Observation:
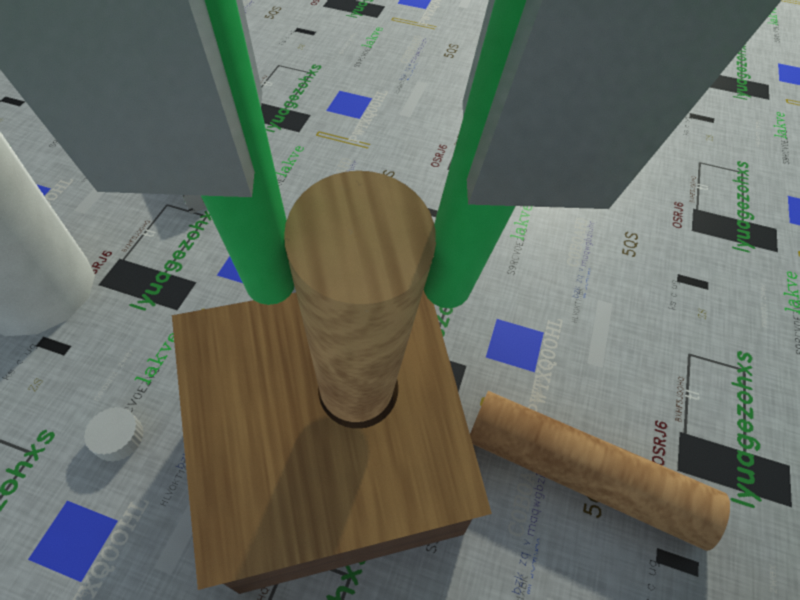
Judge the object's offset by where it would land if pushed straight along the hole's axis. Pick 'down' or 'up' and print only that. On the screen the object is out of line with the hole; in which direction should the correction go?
up
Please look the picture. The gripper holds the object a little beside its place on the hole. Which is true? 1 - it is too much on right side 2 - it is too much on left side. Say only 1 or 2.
2
